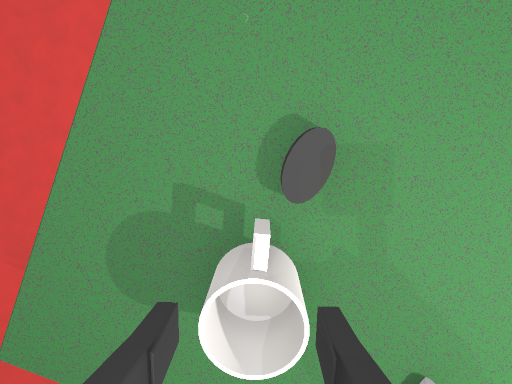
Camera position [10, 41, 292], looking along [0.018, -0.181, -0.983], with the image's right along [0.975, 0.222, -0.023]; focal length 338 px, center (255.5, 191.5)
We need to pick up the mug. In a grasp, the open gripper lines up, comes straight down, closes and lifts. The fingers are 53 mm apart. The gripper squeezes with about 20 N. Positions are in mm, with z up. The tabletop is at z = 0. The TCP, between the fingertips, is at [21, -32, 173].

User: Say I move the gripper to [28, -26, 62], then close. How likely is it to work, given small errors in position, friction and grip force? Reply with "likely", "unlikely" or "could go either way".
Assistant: could go either way

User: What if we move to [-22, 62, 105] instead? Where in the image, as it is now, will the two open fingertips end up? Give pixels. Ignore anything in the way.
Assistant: [164, 77] and [263, 79]

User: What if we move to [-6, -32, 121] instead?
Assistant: [154, 256] and [252, 259]
